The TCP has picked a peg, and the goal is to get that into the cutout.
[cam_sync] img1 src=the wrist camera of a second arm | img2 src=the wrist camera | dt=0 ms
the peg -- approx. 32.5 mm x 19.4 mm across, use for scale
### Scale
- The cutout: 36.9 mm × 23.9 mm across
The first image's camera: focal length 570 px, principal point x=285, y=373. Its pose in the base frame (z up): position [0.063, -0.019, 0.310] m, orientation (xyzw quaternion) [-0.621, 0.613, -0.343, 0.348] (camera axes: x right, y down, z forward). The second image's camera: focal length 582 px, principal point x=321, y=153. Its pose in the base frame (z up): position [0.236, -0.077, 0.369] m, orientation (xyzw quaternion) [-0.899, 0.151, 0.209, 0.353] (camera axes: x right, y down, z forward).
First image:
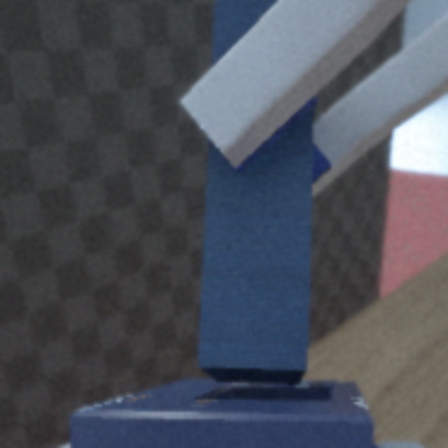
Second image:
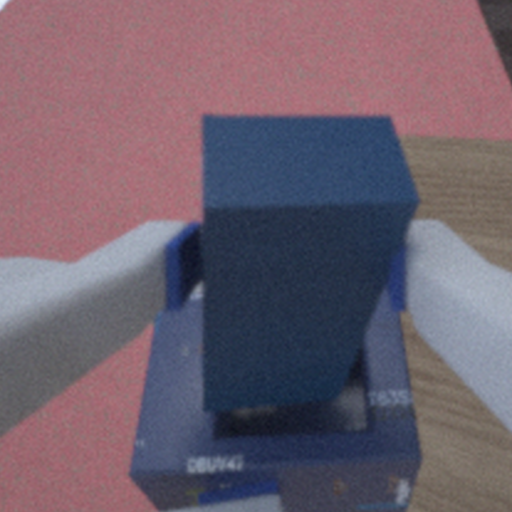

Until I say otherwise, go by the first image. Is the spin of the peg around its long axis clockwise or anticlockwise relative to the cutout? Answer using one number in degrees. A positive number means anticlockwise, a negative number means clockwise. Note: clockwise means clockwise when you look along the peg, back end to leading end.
6
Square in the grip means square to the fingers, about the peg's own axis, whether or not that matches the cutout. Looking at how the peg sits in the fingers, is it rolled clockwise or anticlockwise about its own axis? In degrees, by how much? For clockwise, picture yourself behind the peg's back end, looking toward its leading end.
9° anticlockwise
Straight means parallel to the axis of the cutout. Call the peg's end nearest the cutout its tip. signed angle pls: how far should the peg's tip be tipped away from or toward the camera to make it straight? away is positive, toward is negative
+10°
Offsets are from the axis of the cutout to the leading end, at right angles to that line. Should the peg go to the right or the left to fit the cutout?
It should go to the right.
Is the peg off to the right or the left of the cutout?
It's off to the left.
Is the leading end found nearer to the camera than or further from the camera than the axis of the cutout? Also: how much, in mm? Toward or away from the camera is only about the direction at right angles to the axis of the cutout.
5.7 mm nearer
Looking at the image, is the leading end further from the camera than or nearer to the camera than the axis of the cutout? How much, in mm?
5.7 mm nearer
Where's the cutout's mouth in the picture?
x=273, y=390
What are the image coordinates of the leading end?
x=255, y=376
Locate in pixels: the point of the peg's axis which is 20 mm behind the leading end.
x=259, y=282
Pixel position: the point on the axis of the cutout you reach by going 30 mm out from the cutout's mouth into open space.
x=274, y=250
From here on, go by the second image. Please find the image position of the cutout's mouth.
x=293, y=382
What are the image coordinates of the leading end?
x=268, y=366
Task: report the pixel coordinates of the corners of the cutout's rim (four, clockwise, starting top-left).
x=223, y=341, x=362, y=333, x=372, y=427, x=216, y=436
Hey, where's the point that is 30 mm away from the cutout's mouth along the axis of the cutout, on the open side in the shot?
x=285, y=323
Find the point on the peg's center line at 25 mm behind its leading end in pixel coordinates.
x=277, y=316
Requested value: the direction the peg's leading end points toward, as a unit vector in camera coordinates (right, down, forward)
[-0.15, 0.69, 0.71]
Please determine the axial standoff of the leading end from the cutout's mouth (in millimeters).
3.3
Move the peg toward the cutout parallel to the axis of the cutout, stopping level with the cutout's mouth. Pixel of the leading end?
x=269, y=372
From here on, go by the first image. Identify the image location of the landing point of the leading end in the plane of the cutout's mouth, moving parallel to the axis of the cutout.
x=255, y=392
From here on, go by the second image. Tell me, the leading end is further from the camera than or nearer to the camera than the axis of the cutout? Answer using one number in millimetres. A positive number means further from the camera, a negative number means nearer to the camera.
3.9
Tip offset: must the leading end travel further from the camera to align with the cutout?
no
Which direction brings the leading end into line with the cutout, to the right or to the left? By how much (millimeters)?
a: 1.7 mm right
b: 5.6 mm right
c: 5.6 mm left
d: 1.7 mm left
b
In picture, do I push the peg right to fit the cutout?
Yes
